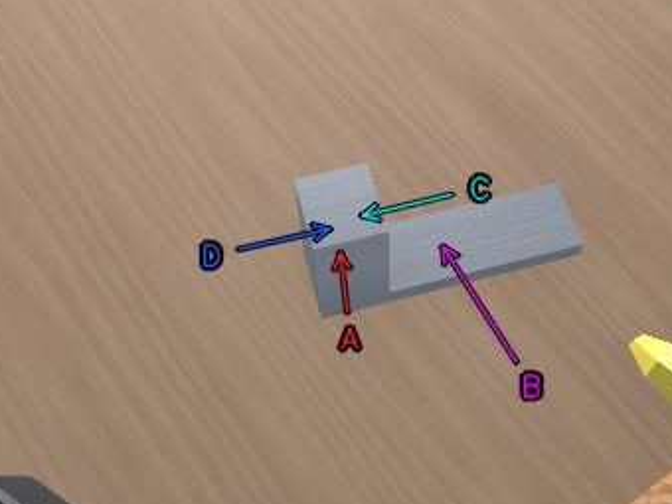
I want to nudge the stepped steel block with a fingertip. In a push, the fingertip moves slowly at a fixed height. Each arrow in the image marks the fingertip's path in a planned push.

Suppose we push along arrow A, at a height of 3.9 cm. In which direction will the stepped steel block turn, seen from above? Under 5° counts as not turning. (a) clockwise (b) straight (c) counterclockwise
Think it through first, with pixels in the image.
The push goes from (347, 312) to (340, 253).
In the image, it goes mostly up.
The center of mass is at (385, 242). Projected to the push's height, it's at (385, 227).
The push's line passes left of the center of mass.
Pushing up, left of the center of mass, turns it clockwise.
Answer: a
